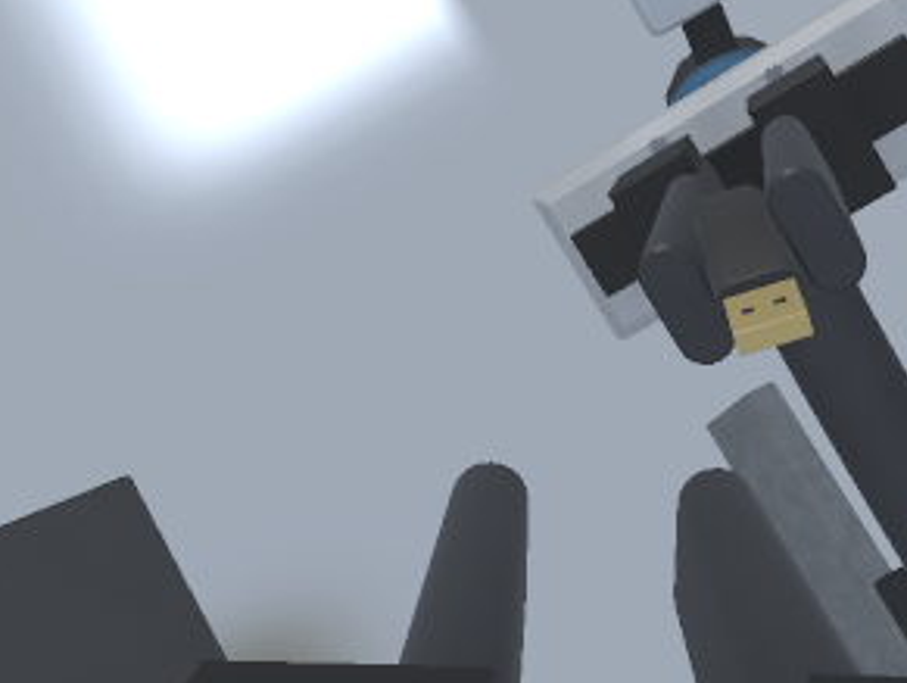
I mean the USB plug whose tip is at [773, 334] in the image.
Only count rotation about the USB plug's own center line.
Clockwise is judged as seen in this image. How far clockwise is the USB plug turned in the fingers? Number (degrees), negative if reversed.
14
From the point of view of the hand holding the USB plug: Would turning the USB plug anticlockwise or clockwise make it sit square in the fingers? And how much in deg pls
clockwise, 14 degrees
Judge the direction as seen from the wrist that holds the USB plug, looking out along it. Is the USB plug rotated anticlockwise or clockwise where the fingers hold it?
anticlockwise
